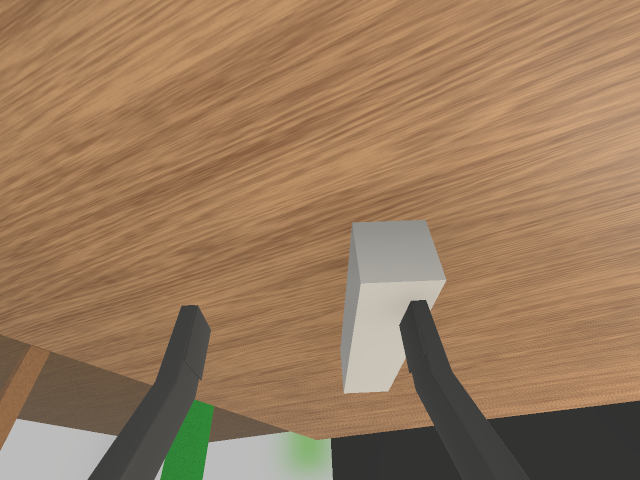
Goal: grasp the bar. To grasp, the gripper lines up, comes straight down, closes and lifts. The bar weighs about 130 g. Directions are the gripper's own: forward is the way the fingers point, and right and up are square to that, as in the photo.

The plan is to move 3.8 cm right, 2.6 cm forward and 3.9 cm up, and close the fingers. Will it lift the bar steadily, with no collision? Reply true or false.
false

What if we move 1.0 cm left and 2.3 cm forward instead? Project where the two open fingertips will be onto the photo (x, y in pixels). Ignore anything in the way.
(191, 270) and (371, 267)

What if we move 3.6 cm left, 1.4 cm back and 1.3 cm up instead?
(76, 341) and (318, 335)
